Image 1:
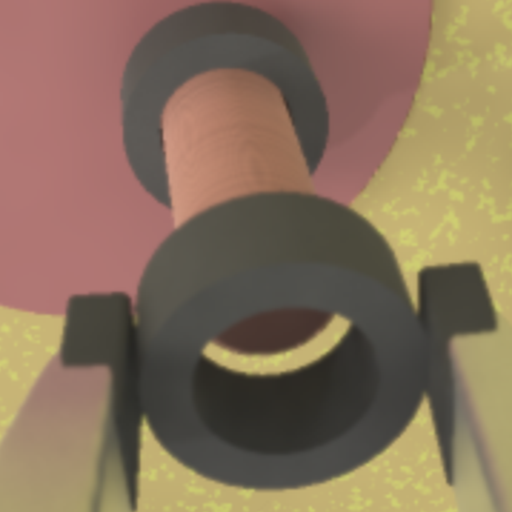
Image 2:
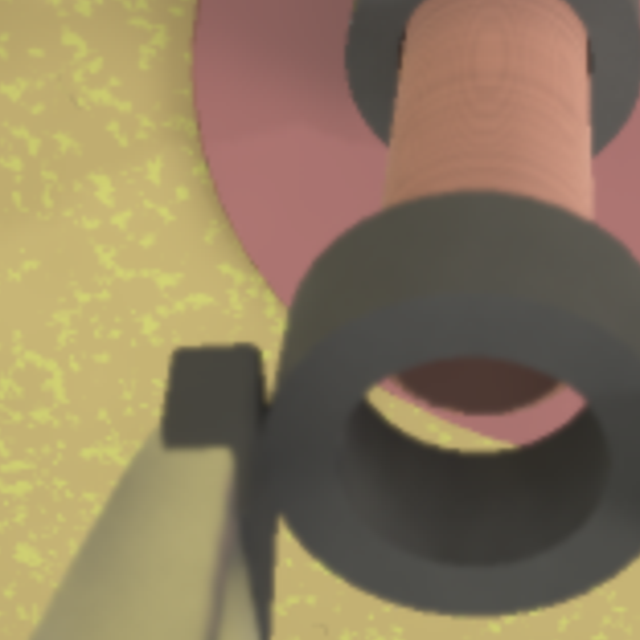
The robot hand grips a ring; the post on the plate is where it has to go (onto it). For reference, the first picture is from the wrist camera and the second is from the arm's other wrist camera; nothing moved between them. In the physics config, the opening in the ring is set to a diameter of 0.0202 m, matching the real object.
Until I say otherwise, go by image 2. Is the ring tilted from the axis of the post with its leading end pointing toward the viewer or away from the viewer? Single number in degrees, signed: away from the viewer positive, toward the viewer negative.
3
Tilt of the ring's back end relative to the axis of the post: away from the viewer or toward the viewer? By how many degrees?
Toward, 3°
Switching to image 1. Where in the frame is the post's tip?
(266, 296)
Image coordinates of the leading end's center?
(270, 305)
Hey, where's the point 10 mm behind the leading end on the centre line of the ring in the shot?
(280, 357)
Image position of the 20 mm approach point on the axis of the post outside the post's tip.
(291, 395)
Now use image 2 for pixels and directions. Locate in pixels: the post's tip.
(480, 337)
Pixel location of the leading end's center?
(477, 353)
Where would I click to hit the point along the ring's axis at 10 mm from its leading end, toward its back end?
(474, 427)
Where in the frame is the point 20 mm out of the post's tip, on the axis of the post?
(470, 500)
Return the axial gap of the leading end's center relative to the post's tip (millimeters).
2 mm
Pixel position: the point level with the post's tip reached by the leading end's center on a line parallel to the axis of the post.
(478, 337)
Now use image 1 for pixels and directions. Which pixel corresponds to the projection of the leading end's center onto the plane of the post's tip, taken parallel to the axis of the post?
(267, 296)
